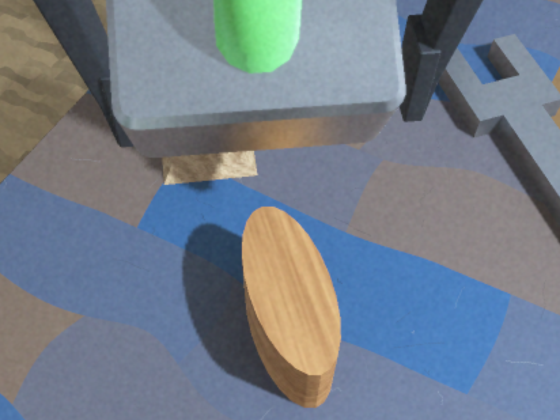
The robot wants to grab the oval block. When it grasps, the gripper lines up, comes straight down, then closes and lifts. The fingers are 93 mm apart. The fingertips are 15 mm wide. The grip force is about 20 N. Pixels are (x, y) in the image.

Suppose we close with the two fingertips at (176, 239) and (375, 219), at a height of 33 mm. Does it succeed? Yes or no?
Yes
